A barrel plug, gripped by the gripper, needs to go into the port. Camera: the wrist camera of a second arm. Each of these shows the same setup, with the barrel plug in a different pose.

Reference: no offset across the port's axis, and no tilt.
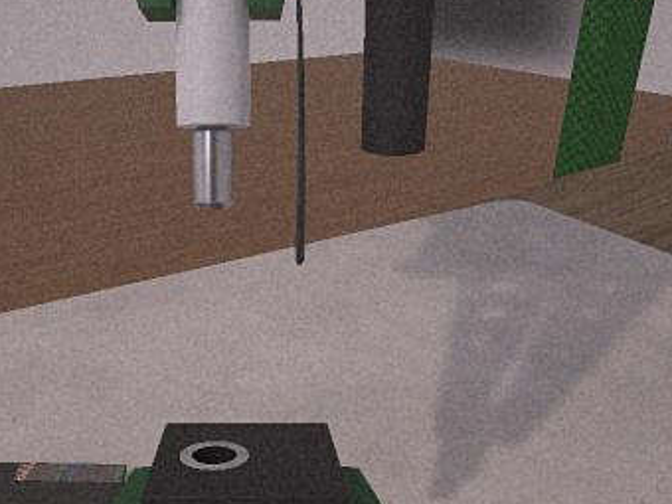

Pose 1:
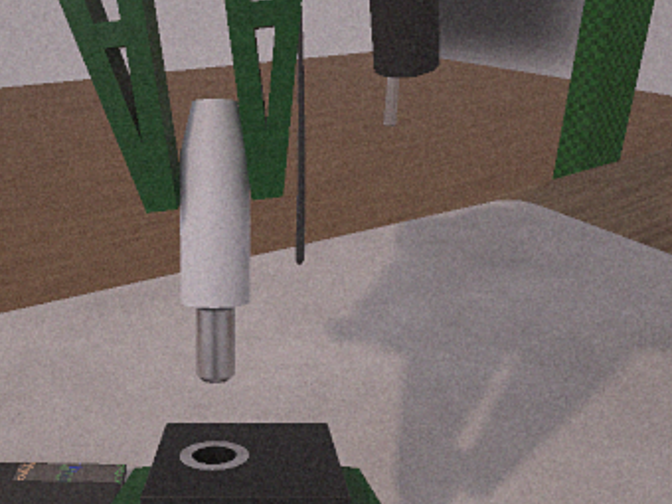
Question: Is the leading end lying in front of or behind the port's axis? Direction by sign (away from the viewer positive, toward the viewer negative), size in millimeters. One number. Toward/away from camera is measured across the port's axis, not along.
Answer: 3
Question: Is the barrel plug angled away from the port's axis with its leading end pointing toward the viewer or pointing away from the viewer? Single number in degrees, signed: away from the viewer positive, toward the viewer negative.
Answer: -1
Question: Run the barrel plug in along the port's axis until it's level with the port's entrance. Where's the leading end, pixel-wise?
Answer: (215, 447)

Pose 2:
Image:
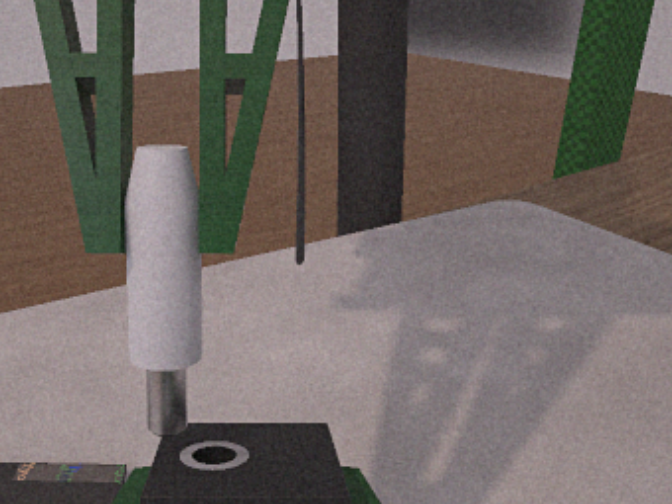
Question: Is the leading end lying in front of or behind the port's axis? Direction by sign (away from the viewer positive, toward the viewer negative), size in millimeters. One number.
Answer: 1
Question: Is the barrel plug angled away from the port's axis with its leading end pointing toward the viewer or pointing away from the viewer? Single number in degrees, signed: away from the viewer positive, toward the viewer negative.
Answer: 8
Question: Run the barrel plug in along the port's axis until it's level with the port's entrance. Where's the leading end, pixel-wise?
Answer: (167, 455)

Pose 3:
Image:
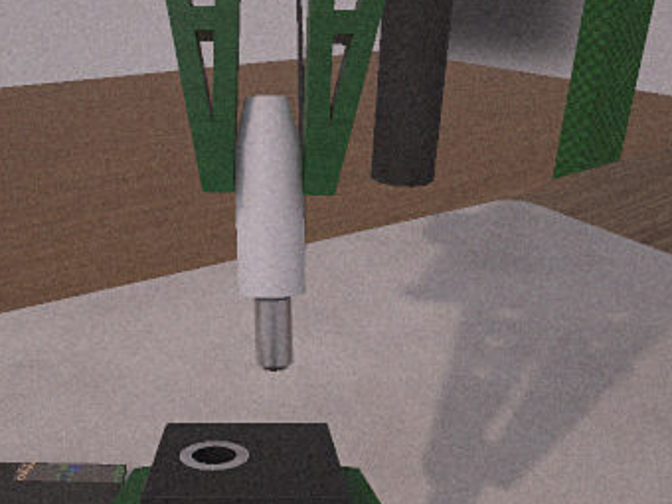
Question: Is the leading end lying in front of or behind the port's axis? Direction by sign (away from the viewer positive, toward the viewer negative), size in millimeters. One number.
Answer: 6
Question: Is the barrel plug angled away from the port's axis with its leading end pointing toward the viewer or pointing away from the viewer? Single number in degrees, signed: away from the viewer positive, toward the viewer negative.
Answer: -2
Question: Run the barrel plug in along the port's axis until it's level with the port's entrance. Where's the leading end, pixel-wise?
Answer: (274, 439)

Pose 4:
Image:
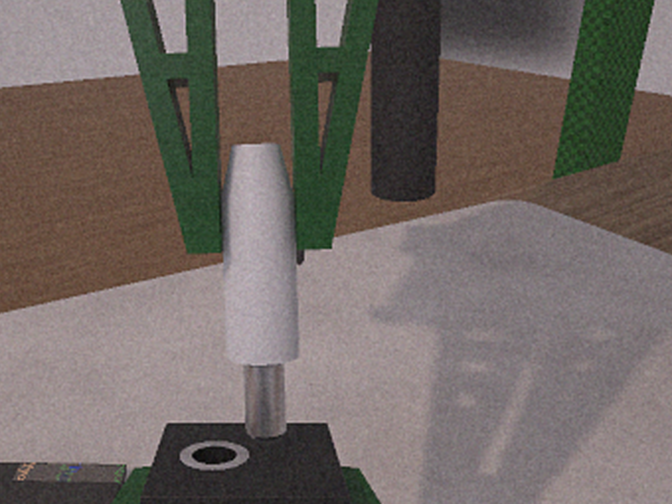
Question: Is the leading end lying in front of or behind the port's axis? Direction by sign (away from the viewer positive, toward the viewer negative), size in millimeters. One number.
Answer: -2
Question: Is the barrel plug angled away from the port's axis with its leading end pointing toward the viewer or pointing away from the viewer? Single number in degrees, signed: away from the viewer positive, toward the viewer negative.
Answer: 0
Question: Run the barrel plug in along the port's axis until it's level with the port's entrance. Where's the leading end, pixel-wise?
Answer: (266, 461)
